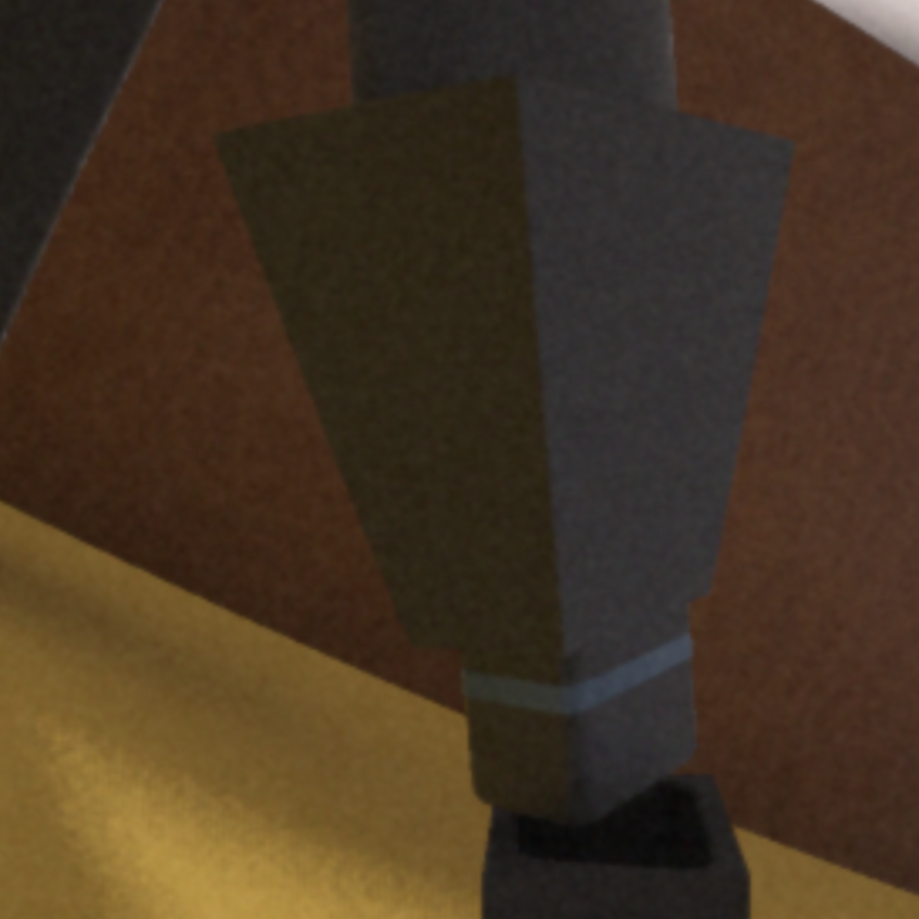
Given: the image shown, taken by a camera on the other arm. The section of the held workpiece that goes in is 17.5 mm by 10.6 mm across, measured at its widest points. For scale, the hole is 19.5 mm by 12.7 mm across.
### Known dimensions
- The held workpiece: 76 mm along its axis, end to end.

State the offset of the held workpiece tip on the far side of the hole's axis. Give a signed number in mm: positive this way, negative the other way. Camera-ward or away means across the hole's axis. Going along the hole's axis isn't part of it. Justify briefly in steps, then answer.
Tip at (580, 782), hole at (610, 821)
Gap along the axis ≈ 2.4 mm
Pushed straight in, it lands at (580, 814)
Its miss has a component of 7.0 px further from the camera
Scale that way ≈ 4.34 px/mm
Offset = 7.0 / 4.34 = 1.6 mm
=> +1.6

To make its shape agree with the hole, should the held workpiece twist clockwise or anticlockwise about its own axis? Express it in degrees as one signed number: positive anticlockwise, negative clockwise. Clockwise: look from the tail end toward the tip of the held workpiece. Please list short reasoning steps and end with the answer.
Across its tip, its midline runs from (518, 775) to (645, 788)
Matched to the hole, that would run from (507, 786) to (653, 777)
So it's rolled about 31° clockwise
=> +31

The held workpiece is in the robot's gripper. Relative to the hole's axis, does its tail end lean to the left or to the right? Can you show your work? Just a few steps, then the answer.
Tip at (580, 782)
50 mm back along its center line: (530, 55)
If it were straight, that would be at (580, 56)
The difference has a component of 49.9 px to the left
At about 14.68 px/mm, that's 49.9 / 14.68 = 3.4 mm
Its tail end leans asin(3.4 / 50) = 4° that way, so its tip points to the right
=> Left

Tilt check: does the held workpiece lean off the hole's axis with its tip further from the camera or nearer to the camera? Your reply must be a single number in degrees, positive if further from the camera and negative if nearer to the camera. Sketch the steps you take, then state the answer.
Tip at (580, 782)
50 mm back along its center line: (530, 55)
If it were straight, that would be at (580, 56)
The difference has a component of 2.8 px nearer to the camera
At about 3.13 px/mm, that's 2.8 / 3.13 = 0.9 mm
Its tail end leans asin(0.9 / 50) = 1° that way, so its tip points further from the camera
=> +1
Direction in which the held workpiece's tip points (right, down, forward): [0.07, 1.00, 0.02]
